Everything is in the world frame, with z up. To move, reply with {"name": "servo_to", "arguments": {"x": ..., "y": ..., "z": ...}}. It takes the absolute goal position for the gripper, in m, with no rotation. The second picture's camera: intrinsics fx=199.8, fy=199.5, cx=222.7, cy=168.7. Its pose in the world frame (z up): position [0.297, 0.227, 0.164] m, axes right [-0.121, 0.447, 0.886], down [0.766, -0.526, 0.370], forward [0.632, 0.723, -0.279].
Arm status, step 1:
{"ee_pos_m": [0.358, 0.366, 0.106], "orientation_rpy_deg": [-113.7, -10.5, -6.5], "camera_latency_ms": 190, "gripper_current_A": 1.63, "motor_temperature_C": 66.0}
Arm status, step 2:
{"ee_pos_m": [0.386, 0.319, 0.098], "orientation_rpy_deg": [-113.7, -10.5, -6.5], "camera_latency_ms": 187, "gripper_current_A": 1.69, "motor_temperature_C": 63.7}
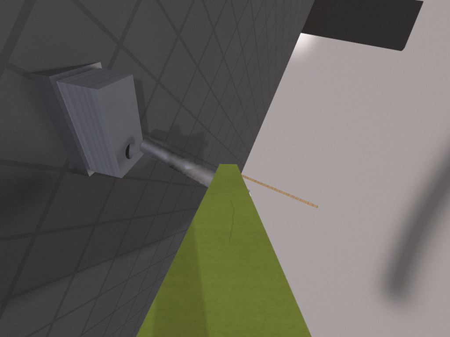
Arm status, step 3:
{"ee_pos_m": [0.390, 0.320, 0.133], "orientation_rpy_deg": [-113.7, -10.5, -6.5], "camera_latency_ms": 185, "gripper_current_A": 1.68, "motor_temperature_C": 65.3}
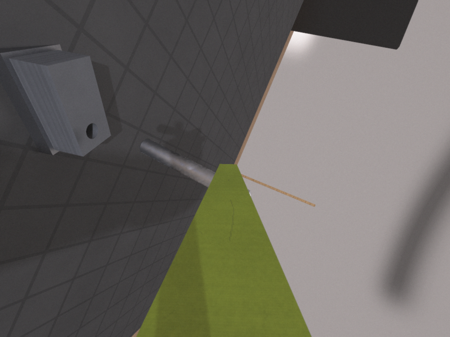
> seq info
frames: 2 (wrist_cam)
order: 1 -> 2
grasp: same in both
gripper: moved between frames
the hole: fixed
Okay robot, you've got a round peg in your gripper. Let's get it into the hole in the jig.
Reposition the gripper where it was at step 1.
{"name": "servo_to", "arguments": {"x": 0.358, "y": 0.366, "z": 0.106}}
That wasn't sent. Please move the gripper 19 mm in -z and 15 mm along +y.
{"name": "servo_to", "arguments": {"x": 0.390, "y": 0.335, "z": 0.114}}
